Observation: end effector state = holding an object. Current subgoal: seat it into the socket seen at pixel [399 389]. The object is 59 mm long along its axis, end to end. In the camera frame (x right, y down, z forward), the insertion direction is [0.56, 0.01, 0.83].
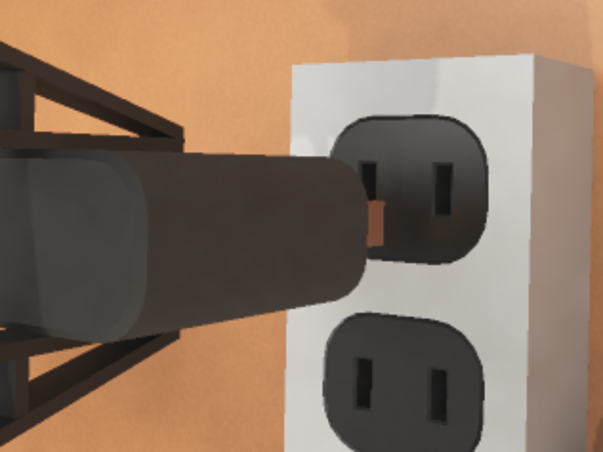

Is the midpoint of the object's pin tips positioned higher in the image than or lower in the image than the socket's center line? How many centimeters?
Higher, 2.58 cm

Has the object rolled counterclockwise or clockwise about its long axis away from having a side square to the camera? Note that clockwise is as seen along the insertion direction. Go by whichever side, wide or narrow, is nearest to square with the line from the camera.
Clockwise

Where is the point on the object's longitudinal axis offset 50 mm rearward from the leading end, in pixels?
[90, 237]

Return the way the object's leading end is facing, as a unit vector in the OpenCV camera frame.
[0.56, 0.01, 0.83]

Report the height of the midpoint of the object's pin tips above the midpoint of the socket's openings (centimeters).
0.69 cm

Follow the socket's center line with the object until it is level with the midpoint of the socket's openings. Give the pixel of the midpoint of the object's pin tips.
[367, 219]

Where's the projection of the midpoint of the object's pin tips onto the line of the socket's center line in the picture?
[376, 397]
